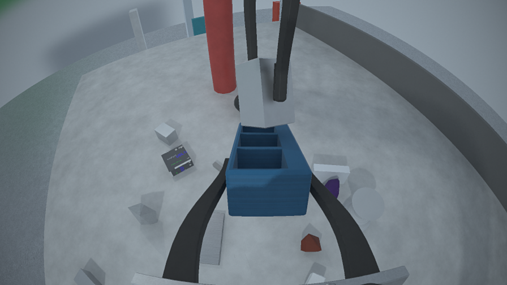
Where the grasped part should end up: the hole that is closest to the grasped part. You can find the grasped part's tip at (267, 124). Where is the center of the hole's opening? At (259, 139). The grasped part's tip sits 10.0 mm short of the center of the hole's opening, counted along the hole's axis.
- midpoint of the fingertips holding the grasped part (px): (264, 96)
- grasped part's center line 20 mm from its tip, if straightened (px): (268, 98)
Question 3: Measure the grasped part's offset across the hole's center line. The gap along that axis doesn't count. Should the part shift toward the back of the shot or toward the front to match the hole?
Toward the front
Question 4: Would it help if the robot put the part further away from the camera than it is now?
No
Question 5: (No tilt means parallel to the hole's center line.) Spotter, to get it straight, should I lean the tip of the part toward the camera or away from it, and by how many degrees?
Away from the camera, 7°
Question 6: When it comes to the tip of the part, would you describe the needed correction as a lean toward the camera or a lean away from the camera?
Away
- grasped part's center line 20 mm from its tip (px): (265, 98)
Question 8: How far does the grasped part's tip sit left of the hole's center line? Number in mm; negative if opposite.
-6
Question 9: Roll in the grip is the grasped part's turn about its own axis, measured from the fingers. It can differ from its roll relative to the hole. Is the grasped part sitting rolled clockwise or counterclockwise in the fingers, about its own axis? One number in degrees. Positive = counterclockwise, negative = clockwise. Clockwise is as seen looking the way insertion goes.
12
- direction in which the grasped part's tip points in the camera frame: [0.09, 0.97, 0.22]
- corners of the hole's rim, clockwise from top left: (240, 133), (277, 133), (281, 146), (237, 146)
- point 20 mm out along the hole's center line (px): (259, 113)
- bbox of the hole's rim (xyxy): [237, 133, 281, 146]
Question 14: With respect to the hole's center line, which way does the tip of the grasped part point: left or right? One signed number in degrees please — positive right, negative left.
5
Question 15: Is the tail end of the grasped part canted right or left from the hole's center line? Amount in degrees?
5° left
